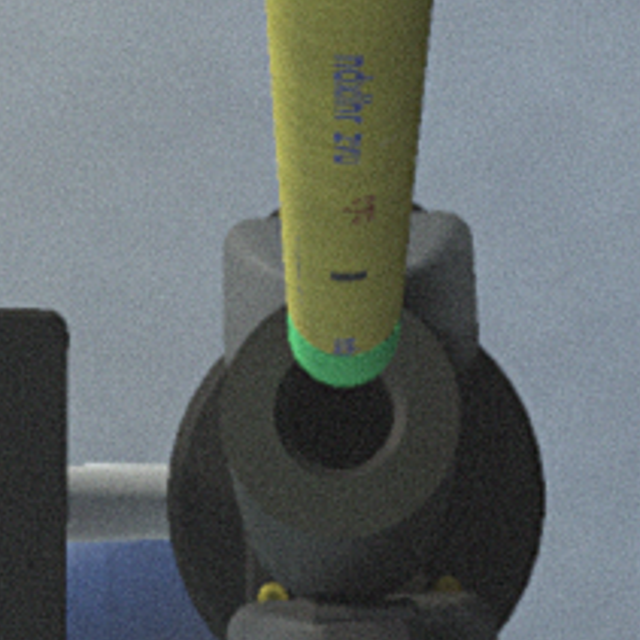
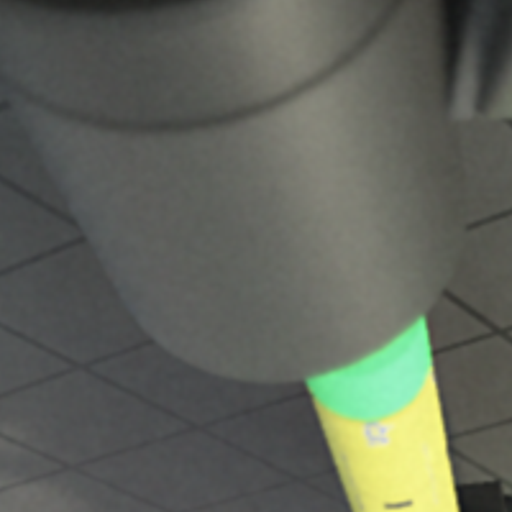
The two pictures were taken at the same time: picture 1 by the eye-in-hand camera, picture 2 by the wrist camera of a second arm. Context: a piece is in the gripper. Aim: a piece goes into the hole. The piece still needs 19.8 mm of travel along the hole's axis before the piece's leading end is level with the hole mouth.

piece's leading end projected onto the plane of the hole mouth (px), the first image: (346, 383)
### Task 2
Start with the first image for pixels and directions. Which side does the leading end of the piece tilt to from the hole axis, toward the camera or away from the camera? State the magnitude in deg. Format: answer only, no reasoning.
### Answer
0.8° away
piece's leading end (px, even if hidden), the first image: (344, 332)
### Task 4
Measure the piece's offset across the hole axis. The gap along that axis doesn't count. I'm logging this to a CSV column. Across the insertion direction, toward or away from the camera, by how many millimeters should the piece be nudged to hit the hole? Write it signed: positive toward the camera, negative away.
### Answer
3
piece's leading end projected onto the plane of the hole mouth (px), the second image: (319, 196)
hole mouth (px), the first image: (340, 409)
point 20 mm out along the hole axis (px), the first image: (337, 358)
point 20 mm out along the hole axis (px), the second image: (320, 320)
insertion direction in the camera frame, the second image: [-0.20, -0.57, -0.80]
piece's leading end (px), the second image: (352, 307)
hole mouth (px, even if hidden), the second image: (283, 209)
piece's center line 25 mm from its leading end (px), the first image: (345, 255)
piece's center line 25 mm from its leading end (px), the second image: (379, 411)
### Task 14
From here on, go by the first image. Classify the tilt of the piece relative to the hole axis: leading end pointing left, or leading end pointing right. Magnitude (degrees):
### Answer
0.8° left
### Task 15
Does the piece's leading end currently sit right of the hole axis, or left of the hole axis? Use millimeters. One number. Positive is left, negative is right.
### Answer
-1
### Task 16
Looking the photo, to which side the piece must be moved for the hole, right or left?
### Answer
Left
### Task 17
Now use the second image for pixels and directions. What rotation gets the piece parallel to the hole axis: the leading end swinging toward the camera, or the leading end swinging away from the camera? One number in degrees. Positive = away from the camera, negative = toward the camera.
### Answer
0.9
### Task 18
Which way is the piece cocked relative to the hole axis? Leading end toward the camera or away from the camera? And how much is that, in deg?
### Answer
0.9° toward
